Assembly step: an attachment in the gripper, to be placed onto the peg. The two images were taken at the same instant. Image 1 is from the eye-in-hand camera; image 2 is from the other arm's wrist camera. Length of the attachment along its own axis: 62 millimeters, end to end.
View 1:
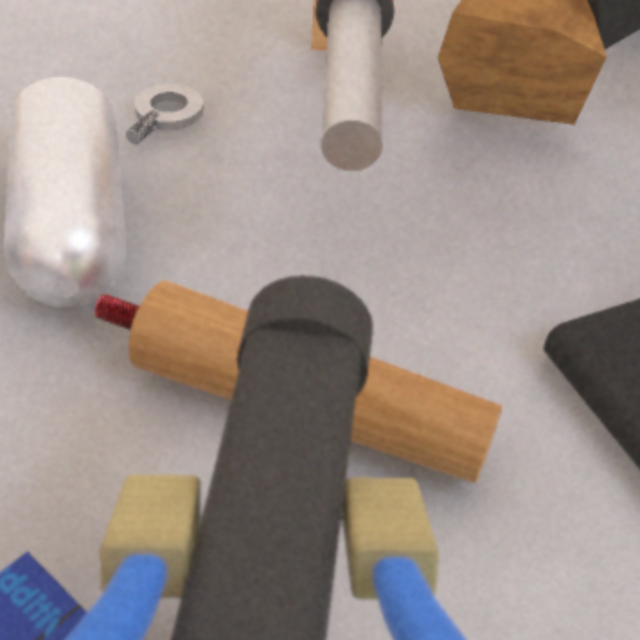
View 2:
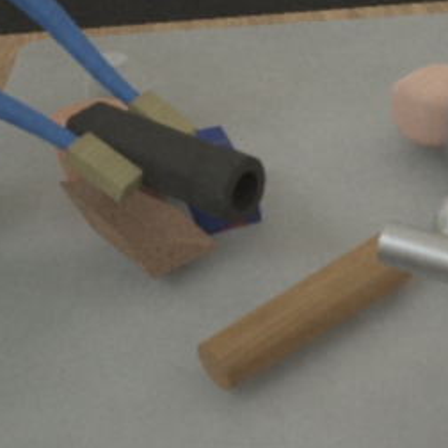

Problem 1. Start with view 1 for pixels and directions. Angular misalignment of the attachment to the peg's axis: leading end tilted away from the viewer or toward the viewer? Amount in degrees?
away, 3 degrees

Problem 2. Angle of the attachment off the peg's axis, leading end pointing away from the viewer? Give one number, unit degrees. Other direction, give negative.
+3

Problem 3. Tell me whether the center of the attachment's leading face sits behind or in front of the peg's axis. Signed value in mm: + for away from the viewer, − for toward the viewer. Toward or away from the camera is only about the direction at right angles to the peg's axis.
+1.2

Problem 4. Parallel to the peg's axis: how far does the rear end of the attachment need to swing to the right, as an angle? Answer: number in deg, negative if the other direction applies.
+5
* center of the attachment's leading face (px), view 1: (310, 323)
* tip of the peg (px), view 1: (351, 146)
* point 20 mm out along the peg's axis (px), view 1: (350, 209)
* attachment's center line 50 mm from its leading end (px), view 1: (261, 586)
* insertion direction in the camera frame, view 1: [0.04, -0.71, 0.70]
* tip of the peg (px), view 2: (386, 241)
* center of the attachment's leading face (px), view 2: (245, 191)
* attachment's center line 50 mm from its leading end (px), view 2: (118, 141)
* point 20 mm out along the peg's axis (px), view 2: (321, 223)
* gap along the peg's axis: 48.8 mm
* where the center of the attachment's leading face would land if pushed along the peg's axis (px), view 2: (395, 233)
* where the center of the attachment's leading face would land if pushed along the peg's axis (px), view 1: (321, 149)
